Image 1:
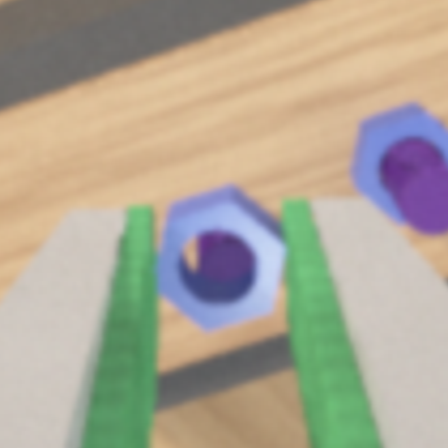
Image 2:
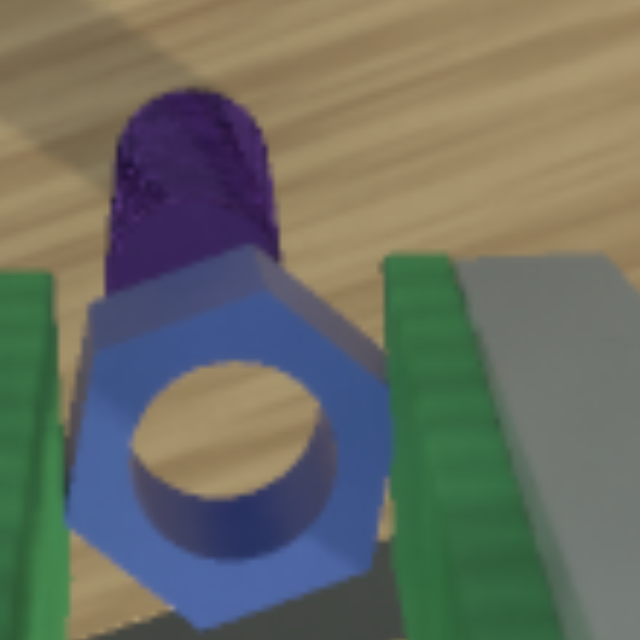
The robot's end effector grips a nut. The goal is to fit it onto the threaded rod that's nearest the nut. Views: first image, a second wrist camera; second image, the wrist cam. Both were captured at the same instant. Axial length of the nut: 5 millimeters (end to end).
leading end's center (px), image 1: [221, 244]
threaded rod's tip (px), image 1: [230, 272]
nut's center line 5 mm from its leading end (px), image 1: [218, 267]
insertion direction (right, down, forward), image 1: [0.02, -0.17, 0.98]
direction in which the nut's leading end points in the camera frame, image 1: [0.08, -0.17, 0.98]
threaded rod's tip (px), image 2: [194, 283]
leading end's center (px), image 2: [220, 403]
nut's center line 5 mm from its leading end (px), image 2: [233, 460]
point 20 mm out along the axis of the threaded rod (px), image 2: [199, 522]
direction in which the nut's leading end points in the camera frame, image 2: [-0.04, -0.15, 0.99]
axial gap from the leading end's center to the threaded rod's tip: 2 mm
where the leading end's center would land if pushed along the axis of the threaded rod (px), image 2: [219, 380]
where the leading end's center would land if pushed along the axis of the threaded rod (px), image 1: [220, 235]
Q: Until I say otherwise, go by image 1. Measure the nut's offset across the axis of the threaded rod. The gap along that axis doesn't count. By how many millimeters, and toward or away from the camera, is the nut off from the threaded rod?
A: 3 mm toward the camera.
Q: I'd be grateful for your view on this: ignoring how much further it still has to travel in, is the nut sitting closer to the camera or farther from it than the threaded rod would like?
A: closer
